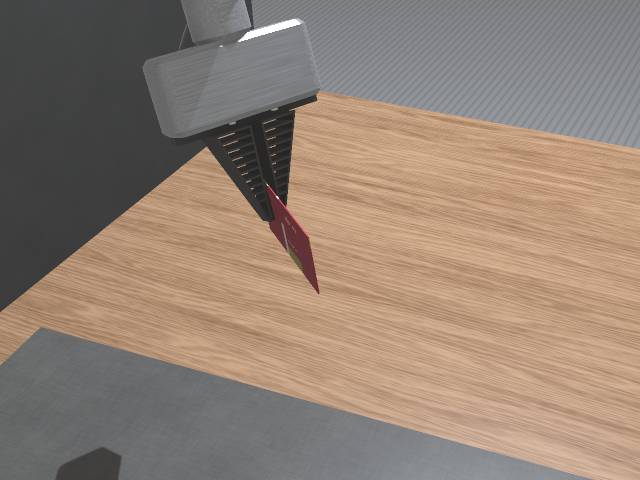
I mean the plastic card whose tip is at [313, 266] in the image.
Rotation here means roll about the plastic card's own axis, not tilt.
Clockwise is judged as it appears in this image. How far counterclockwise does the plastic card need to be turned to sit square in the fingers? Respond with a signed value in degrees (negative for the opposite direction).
-8

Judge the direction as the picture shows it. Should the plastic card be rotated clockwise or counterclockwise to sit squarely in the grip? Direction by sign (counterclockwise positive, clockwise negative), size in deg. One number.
-8
